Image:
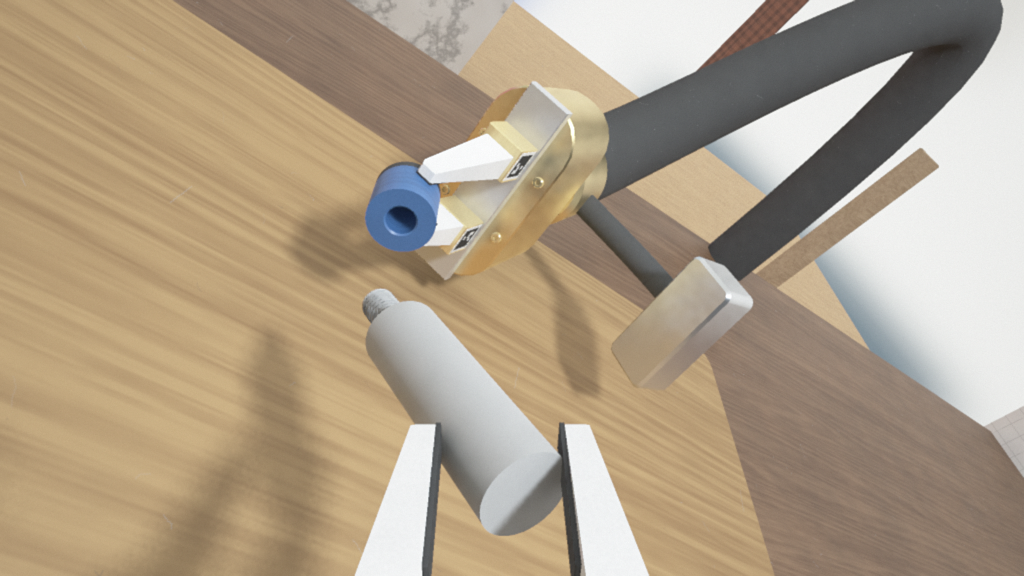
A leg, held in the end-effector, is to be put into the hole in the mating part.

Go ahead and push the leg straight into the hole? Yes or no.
No. Tilt the leg's rear end 25 degrees left and 13 degrees away from the camera, pivoting on its leading end. Shift the leg 0.7 mm right and 2.8 mm away from the camera. Then push it straight in.
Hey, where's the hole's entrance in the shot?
(400, 221)
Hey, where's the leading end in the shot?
(377, 303)
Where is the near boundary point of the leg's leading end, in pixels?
(380, 288)
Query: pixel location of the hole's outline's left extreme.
(385, 217)
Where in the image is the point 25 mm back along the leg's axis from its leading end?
(411, 346)
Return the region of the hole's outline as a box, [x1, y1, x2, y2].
[385, 207, 416, 234]
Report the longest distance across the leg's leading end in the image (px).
34
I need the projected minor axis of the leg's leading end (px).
28
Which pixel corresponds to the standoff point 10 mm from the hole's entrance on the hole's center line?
(397, 234)
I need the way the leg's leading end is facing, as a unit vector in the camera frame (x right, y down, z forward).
[-0.49, -0.42, 0.76]
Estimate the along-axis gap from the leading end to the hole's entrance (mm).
55.9
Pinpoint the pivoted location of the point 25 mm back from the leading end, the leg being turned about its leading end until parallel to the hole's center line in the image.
(363, 359)
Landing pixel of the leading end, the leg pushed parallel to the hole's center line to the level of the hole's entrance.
(400, 213)
